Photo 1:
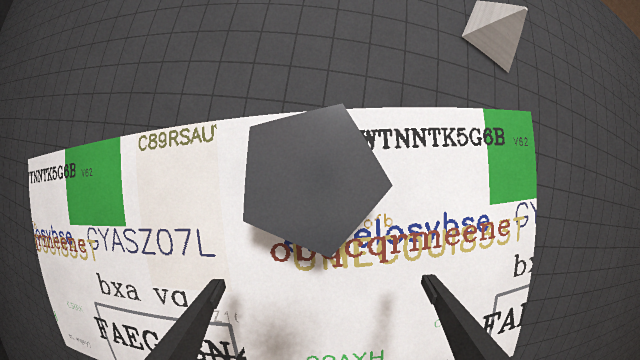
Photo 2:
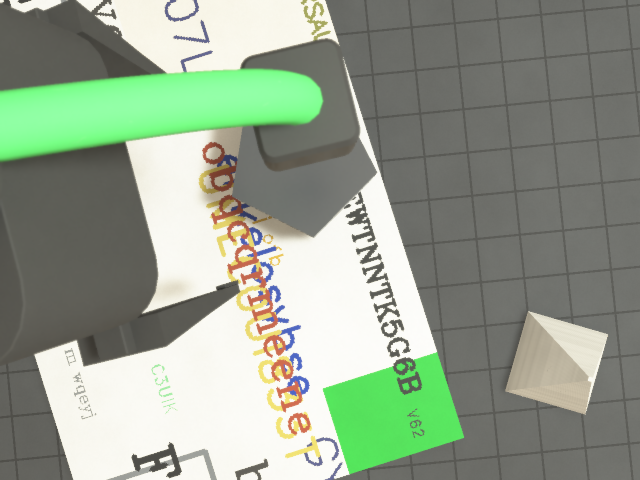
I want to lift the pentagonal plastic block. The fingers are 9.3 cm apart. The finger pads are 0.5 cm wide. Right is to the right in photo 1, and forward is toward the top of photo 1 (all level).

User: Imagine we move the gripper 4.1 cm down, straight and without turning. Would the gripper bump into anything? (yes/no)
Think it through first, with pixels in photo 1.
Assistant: Path of the gripper's tip: (323, 285) to (322, 257)
Height above the table: 5.1 cm to 1.0 cm
Nothing is in the way.
Answer: no
